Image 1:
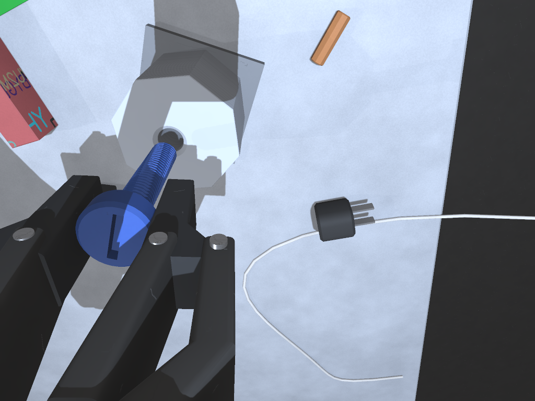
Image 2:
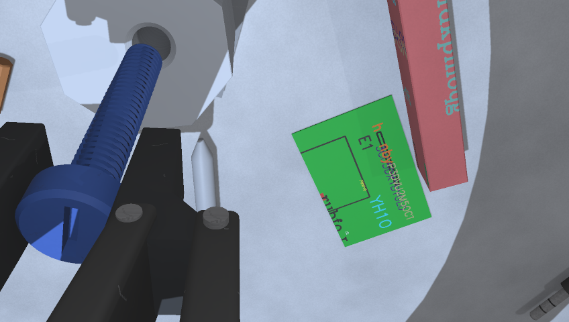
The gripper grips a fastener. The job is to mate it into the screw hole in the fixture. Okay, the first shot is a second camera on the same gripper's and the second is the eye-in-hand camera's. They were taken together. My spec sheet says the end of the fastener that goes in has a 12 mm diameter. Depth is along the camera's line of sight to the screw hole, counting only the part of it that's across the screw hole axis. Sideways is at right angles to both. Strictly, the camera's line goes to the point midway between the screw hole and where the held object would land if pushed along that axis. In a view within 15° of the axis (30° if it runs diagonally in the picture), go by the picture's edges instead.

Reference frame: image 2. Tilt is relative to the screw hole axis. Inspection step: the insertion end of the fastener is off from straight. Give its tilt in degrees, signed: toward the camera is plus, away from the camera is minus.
8°
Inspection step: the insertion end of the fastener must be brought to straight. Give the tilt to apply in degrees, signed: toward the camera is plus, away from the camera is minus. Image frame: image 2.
-8°
